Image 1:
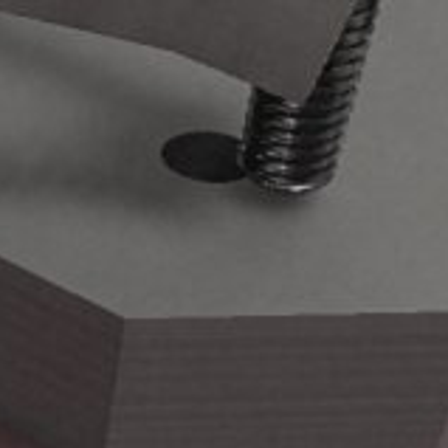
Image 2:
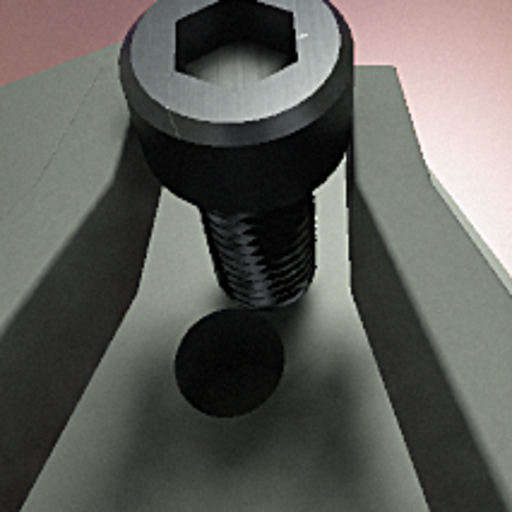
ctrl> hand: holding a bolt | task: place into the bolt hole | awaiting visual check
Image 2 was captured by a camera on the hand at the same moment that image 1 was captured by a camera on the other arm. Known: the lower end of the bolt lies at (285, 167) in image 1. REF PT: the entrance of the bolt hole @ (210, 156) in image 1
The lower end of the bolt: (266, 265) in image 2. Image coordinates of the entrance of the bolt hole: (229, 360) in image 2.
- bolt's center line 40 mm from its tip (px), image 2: (243, 97)
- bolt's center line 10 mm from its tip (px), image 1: (299, 109)

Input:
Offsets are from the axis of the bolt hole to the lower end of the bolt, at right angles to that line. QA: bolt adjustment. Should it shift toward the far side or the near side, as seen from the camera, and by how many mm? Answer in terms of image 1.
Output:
Far side, 7.4 mm

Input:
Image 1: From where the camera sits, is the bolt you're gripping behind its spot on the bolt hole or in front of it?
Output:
In front
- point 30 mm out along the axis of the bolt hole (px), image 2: (198, 266)
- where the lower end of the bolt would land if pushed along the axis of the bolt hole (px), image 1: (280, 190)

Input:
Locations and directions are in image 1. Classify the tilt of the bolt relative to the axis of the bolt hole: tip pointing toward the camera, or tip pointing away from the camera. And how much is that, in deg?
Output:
away, 1°

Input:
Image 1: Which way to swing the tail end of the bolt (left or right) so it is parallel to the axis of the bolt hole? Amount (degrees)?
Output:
left, 1°
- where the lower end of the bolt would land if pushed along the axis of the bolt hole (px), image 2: (268, 277)

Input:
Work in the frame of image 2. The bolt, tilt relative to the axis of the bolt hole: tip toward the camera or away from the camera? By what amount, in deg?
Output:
0°

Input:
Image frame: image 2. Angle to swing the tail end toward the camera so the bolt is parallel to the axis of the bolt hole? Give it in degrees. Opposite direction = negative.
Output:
0
